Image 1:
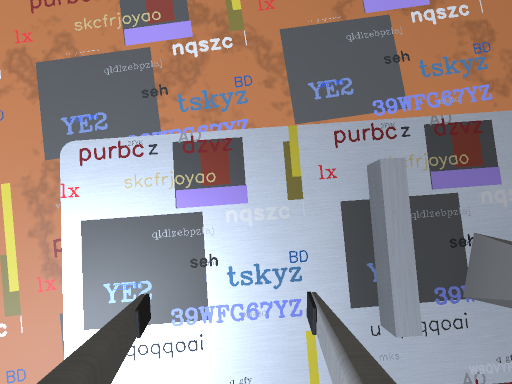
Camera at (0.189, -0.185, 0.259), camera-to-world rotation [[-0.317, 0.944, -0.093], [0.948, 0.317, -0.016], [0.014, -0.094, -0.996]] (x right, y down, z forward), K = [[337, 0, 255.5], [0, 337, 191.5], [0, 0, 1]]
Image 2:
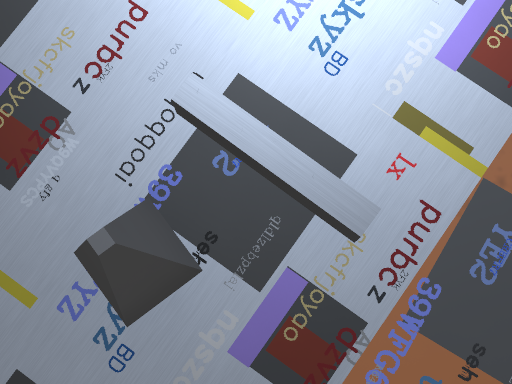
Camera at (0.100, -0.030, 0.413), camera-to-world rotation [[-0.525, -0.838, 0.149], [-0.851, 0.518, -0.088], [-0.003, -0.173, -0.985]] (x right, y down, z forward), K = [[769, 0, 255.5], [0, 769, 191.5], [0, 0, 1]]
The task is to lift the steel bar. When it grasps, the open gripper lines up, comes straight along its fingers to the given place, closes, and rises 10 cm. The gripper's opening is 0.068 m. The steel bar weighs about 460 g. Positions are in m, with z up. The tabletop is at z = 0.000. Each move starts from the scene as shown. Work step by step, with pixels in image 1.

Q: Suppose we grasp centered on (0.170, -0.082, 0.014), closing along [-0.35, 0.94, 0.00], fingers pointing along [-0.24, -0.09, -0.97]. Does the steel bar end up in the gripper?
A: Open fingertips: (347, 246) and (440, 242)
Their height above the table: 0.014 m
Way in: clear.
The fingers overlap it by 0.016 m from their tips.
Width at the pads: 0.017 m
Once gripped, the pads press on it head-on.
Weight: about 460 g
Center of mass: (392, 244)
The pads can hold that.
Answer: Yes.

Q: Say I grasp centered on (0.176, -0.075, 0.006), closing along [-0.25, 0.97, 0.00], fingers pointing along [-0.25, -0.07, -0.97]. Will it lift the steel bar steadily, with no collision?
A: Open fingertips: (350, 252) and (441, 258)
Their height above the table: 0.006 m
Way in: clear.
The fingers overlap it by 0.024 m from their tips.
Width at the pads: 0.019 m
Once gripped, the pads press on it about 5° from head-on.
Weight: about 460 g
Center of mass: (392, 244)
The pads can hold that.
Answer: Yes

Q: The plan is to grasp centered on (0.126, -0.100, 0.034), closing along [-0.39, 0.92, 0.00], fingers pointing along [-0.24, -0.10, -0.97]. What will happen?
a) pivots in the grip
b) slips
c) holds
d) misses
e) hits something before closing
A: Open fingertips: (349, 179) and (448, 172)
Their height above the table: 0.034 m
Way in: clear.
Between the pads: nothing. They close 0.005 m short of it.
Answer: d

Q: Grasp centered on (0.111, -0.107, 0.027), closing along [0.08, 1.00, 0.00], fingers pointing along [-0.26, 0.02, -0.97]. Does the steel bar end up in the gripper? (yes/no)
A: Open fingertips: (346, 135) and (436, 172)
Their height above the table: 0.027 m
Way in: clear.
The fingers overlap it by 0.002 m from their tips.
They meet a corner or a slope.
That's too steep for friction to hold.
Answer: no
